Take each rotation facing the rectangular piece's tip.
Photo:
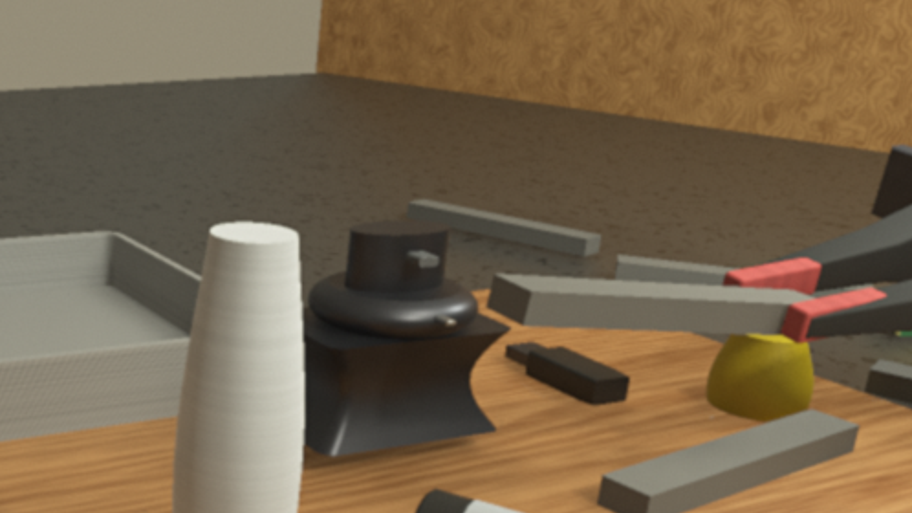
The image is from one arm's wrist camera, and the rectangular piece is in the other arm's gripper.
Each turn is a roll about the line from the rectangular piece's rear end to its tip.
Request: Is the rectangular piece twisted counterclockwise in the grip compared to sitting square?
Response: Yes
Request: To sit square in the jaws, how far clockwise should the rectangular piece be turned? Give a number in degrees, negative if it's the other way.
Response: +6
